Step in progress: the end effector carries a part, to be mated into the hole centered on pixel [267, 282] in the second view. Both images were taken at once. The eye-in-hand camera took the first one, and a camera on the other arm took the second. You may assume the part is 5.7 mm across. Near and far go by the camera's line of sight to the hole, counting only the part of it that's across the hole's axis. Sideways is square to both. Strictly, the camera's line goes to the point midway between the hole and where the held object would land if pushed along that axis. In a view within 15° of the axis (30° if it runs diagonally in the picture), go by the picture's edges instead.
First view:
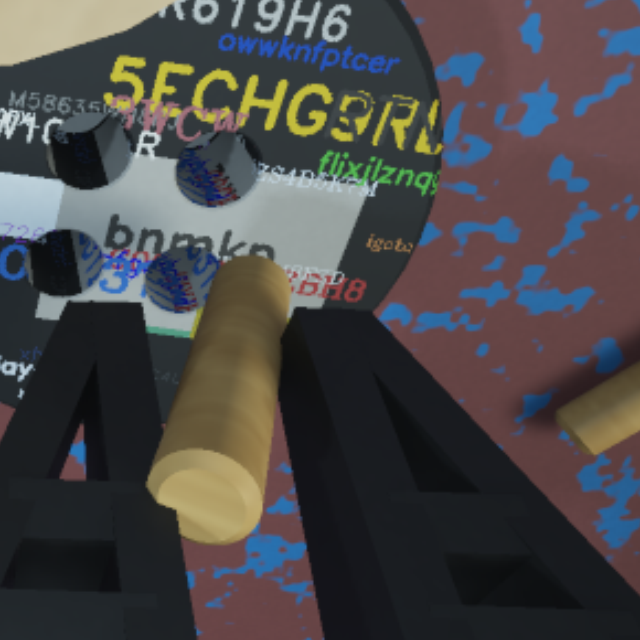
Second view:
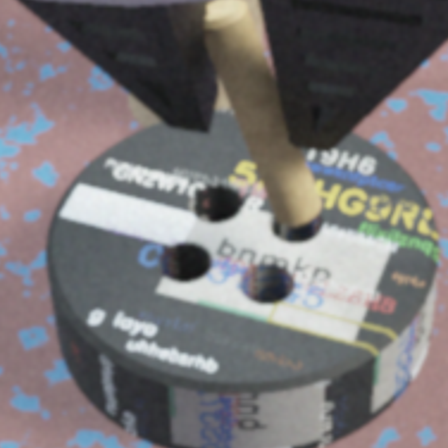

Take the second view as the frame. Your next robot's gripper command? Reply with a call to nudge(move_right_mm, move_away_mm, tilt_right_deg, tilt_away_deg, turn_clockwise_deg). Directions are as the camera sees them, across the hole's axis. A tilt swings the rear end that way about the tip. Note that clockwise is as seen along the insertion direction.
nudge(-3.8, -3.7, 18, -10, 0)
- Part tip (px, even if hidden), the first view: [251, 286]
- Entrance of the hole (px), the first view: [183, 281]
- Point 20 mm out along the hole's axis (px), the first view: [241, 434]
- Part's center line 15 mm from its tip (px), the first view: [230, 379]
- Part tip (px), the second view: [300, 214]
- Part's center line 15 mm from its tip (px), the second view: [259, 110]
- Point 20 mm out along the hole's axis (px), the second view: [266, 161]
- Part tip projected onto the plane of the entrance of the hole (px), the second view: [299, 260]
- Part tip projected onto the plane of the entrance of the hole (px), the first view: [227, 237]
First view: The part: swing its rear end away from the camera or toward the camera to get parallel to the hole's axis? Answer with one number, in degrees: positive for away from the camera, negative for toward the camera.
+15
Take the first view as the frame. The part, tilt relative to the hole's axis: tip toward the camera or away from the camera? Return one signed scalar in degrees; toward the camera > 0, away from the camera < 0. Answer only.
-15
